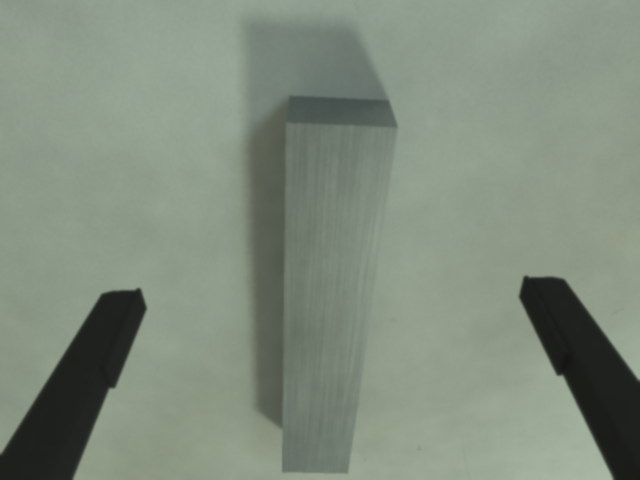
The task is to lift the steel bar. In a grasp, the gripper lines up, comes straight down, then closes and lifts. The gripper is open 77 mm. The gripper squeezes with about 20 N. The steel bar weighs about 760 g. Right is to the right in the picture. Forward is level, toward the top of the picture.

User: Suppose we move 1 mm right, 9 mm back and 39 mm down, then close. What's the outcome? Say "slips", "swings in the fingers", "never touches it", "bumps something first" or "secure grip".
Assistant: never touches it
